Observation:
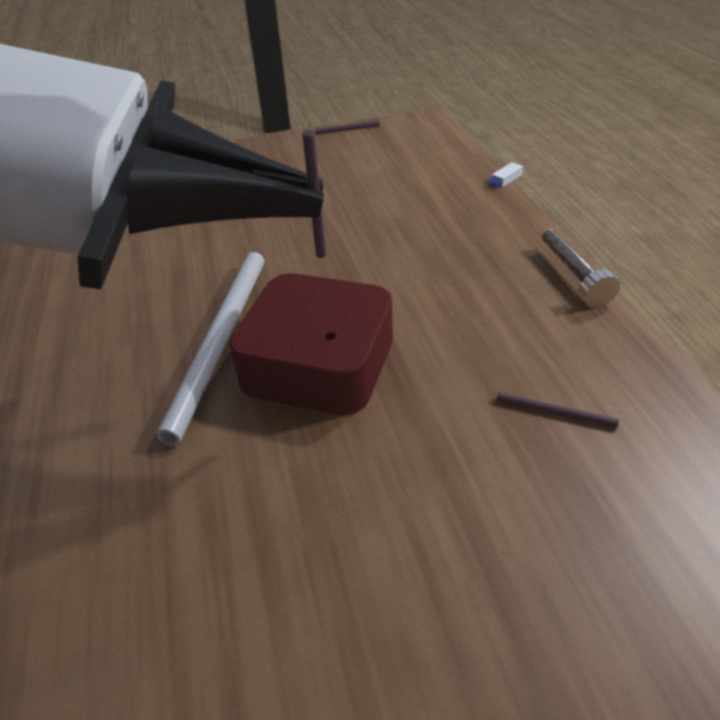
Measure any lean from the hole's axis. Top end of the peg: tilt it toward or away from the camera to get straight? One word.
away
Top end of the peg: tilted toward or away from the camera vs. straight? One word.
toward
